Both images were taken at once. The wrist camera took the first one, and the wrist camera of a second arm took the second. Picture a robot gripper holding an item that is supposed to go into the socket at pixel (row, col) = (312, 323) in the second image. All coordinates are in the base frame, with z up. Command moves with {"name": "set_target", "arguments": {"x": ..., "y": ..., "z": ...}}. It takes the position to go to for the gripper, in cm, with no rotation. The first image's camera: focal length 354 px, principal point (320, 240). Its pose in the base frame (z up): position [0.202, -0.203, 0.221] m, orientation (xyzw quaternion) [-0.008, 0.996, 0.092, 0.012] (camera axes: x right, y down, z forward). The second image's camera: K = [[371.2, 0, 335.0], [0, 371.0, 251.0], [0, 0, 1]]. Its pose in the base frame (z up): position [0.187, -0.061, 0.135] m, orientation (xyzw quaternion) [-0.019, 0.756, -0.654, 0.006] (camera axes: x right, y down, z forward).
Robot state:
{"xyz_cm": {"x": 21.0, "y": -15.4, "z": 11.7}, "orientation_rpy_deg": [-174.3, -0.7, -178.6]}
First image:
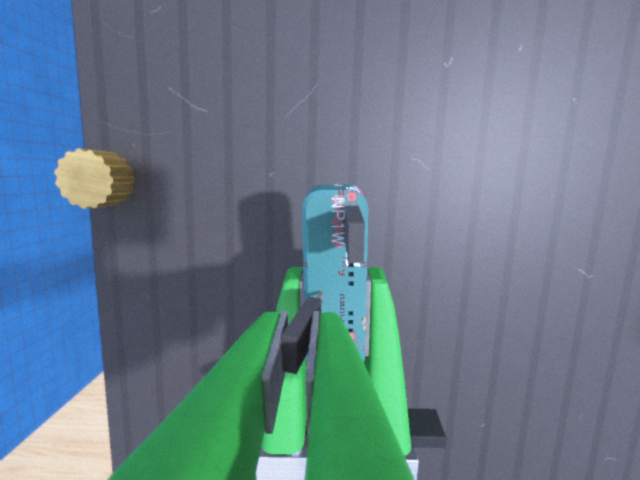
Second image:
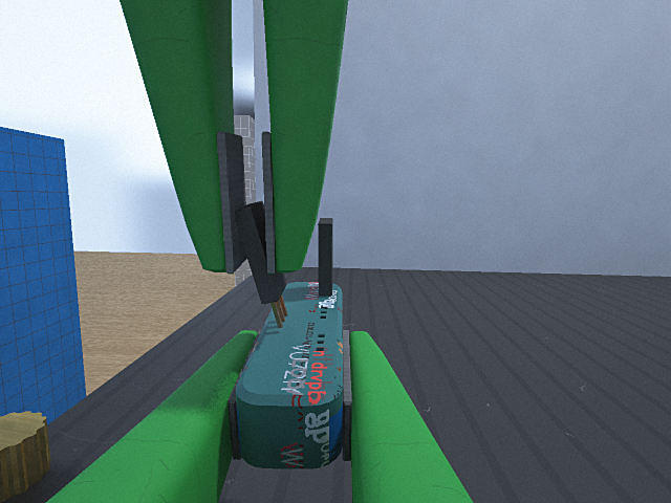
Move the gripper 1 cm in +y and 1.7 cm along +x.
{"name": "set_target", "arguments": {"x": 22.7, "y": -14.4, "z": 11.7}}

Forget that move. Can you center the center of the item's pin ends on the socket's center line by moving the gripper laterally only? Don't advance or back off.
{"name": "set_target", "arguments": {"x": 20.0, "y": -16.4, "z": 11.8}}
